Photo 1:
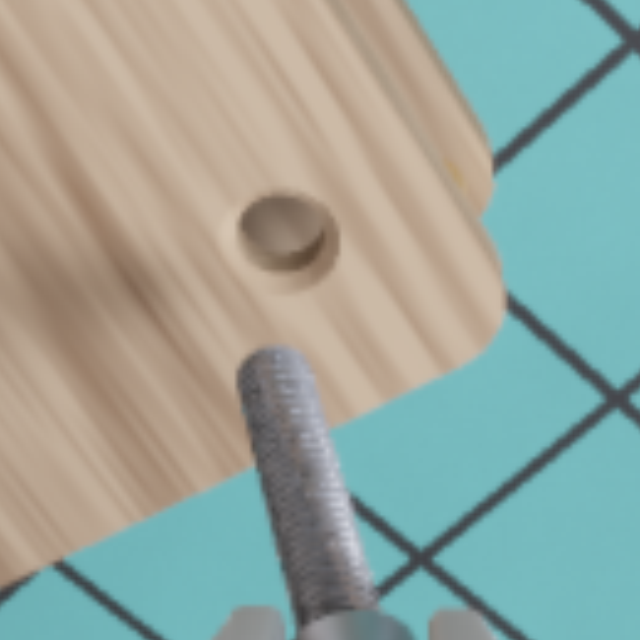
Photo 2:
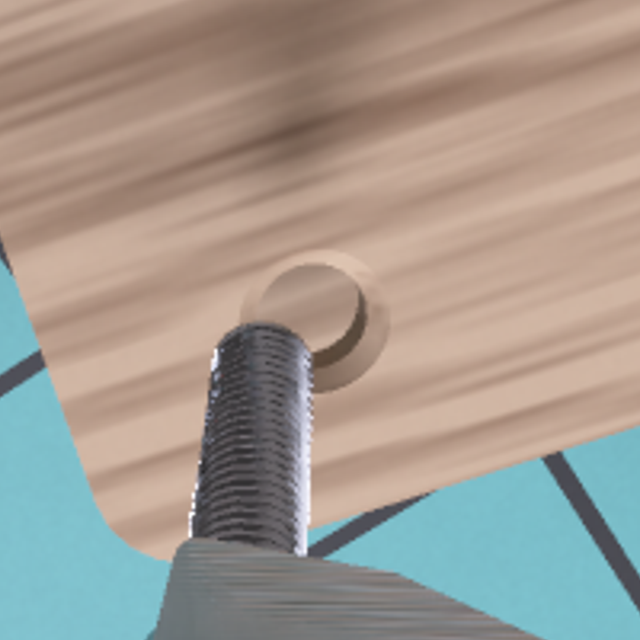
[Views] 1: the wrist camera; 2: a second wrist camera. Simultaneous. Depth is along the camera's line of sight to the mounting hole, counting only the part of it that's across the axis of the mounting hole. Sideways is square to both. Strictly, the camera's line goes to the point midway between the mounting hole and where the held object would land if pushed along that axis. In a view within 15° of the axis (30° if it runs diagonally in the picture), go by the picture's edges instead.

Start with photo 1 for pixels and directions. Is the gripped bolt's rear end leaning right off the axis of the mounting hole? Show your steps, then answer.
Leading end at x=272, y=373
20 mm back along its center line: x=318, y=544
If it were straight, that would be at x=261, y=522
The difference has a component of 58.8 px right
At about 14.48 px/mm, that's 58.8 / 14.48 = 4.1 mm
Its rear end leans asin(4.1 / 20) = 12° that way, so its leading end points left
Answer: yes
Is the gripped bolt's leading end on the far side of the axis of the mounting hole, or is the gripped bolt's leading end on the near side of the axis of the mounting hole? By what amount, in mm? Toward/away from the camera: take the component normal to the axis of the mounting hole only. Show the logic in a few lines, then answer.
Photo 1: leading end at x=272, y=373, mounting hole at x=279, y=242
Photo 2: leading end at x=263, y=364, mounting hole at x=314, y=322
Let g be the gap along the axis, d the offset away from photo 1's camera, and s the offset to the right in photo 1
s ≈ 0.3 mm
In photo 1 it looks 10.0 mm out along the axis: 0.47 g + 0.88 d = 10.0
In photo 2 it looks 0.8 mm out along the axis: 0.32 g - 0.66 d + 0.69 s = 0.8
Solving: g = 12.0 mm, d = 4.9 mm
Answer: far side, 4.9 mm
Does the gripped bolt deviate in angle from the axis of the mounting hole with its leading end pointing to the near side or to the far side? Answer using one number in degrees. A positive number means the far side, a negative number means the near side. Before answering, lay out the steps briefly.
Leading end at x=272, y=373
20 mm back along its center line: x=318, y=544
If it were straight, that would be at x=261, y=522
The difference has a component of 22.5 px to the far side
At about 11.84 px/mm, that's 22.5 / 11.84 = 1.9 mm
Its rear end leans asin(1.9 / 20) = 5° that way, so its leading end points to the near side
Answer: -5
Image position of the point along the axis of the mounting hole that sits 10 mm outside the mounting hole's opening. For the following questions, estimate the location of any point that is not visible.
x=274, y=303
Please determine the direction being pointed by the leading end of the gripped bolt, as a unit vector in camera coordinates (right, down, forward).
[-0.18, -0.50, 0.84]
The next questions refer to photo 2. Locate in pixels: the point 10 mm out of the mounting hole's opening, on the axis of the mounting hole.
x=338, y=369
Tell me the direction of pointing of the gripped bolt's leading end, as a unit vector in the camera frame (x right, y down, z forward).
[0.18, -0.49, 0.85]
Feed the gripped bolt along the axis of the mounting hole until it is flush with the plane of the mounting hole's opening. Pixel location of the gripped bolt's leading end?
x=240, y=306
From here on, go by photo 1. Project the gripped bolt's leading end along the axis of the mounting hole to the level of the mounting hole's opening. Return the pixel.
x=278, y=295
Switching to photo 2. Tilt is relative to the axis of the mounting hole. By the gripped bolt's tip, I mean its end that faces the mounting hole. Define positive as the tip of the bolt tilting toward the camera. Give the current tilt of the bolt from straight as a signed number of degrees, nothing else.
5
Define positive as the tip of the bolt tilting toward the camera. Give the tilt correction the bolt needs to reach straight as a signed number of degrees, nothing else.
-5
